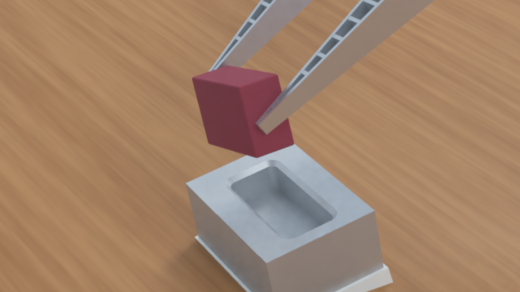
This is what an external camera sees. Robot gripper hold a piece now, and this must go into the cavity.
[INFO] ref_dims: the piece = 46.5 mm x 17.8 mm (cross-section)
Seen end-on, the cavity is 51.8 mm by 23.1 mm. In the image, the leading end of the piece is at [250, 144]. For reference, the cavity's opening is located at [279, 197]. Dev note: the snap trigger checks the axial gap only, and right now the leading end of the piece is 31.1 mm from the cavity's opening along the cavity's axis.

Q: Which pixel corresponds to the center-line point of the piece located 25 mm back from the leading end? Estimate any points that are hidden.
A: [235, 85]

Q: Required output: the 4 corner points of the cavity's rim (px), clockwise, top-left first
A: [226, 181], [272, 160], [335, 214], [287, 238]

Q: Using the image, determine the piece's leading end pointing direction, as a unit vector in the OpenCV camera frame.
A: [0.24, 0.95, 0.21]

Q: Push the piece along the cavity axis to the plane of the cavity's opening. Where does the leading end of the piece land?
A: [263, 205]

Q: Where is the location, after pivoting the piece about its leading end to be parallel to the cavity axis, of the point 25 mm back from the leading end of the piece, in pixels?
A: [239, 92]

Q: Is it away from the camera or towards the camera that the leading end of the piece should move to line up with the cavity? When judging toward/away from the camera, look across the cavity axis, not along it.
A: away

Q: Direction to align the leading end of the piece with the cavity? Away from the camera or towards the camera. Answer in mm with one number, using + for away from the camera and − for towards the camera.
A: 3.1

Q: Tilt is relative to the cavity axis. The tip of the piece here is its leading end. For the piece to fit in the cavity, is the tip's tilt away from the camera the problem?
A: No

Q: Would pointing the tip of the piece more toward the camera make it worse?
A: Yes

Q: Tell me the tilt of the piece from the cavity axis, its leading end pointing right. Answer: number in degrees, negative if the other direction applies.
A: 2

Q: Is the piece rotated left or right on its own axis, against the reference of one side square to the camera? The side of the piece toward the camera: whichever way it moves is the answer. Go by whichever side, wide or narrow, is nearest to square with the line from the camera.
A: right
